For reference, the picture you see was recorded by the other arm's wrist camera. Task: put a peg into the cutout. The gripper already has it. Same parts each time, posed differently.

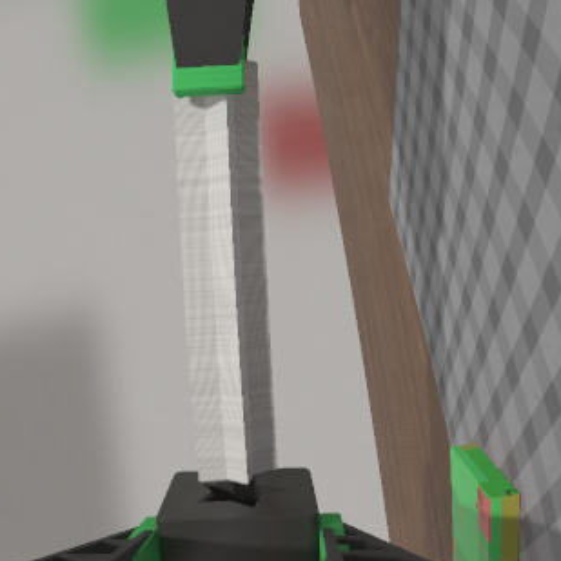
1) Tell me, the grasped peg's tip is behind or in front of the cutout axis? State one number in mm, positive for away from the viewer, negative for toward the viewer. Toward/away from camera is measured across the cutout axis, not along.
+5.3

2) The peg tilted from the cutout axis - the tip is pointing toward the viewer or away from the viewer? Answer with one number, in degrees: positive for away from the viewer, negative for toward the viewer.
0

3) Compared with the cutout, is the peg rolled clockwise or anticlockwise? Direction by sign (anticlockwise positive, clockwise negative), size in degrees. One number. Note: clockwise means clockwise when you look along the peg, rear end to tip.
+1

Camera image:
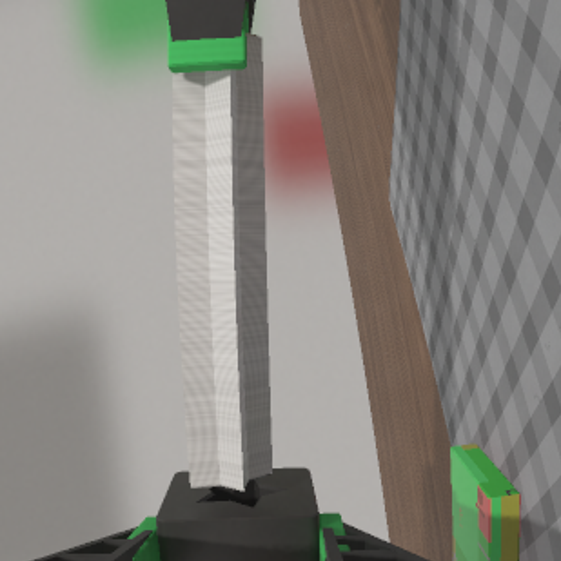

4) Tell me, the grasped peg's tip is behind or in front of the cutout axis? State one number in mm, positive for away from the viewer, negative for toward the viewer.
-4.7

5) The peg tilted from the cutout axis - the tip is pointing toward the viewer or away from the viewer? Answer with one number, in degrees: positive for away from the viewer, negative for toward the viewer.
+2

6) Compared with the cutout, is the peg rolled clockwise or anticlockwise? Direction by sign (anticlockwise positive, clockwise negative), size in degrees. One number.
+5
